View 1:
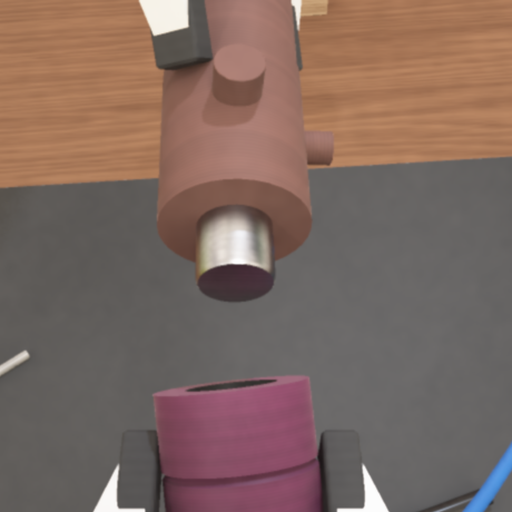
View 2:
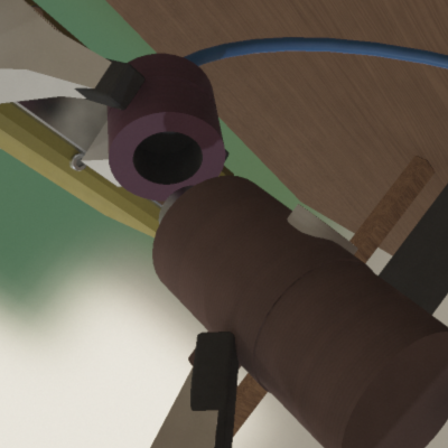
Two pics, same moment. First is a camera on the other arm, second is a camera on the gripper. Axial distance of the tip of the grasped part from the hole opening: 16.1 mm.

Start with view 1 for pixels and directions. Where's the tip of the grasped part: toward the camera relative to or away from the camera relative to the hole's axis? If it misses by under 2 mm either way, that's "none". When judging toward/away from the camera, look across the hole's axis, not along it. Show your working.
View 1: tip at (235, 283), hole at (231, 385)
View 2: tip at (186, 213), hole at (168, 158)
Let g be the gap along the axis, d the offset away from view 1's camera, and s the offset to the right in view 1
s ≈ 2.5 mm
In view 1 it looks 16.2 mm out along the axis: 1.0 g + 0.07 d = 16.2
In view 2 it looks 2.4 mm across the axis (right is positive): 0.83 d + 0.56 s = 2.4
Solving: g = 16.1 mm, d = 1.2 mm
=> none
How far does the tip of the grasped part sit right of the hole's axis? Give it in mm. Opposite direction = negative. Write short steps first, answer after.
Tip at (235, 283), hole at (231, 385)
Gap along the axis ≈ 16.1 mm
Pushed straight in, it lands at (246, 383)
Its miss has a component of 15.5 px right
Scale that way ≈ 6.26 px/mm
Offset = 15.5 / 6.26 = 2.5 mm
=> +2.5
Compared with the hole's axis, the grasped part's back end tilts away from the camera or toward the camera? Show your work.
If it were straight, the grasped part would be seen about 94° from end-on
It's seen about 121° from end-on
Its back end leans 121 - 94 = 27° away from the camera, so its tip points toward the camera
=> Away
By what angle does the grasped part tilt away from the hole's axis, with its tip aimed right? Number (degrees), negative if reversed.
-5
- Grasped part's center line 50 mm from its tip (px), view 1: (231, 62)
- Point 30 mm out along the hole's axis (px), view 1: (211, 199)
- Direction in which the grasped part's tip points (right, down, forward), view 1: [0.02, 0.87, -0.49]
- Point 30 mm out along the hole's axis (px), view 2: (180, 259)
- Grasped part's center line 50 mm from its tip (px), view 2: (340, 347)
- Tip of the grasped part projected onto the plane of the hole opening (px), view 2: (179, 162)
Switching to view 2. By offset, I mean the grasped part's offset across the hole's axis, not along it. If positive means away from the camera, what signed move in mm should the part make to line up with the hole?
-1.4 mm
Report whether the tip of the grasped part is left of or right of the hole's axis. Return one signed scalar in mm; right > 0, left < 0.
+2.3
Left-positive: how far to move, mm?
2.3 mm
